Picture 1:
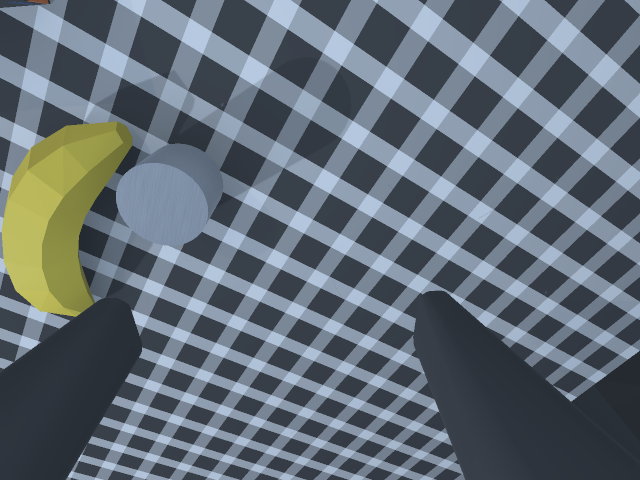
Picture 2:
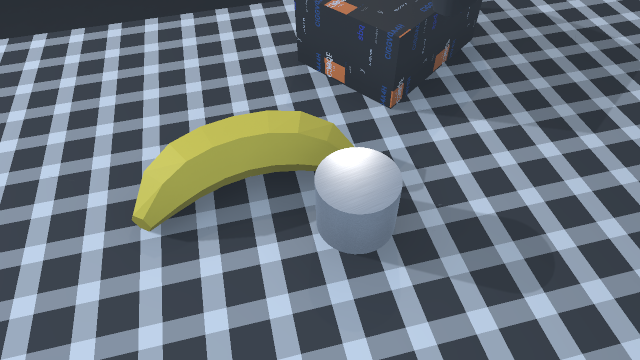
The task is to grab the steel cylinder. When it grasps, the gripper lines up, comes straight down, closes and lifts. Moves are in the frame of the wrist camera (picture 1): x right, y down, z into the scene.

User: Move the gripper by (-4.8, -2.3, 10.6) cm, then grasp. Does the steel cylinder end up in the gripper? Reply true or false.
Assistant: false

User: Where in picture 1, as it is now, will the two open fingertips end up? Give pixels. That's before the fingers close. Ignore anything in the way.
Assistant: (145, 233) and (269, 230)

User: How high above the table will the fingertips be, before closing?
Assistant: 1.9 cm
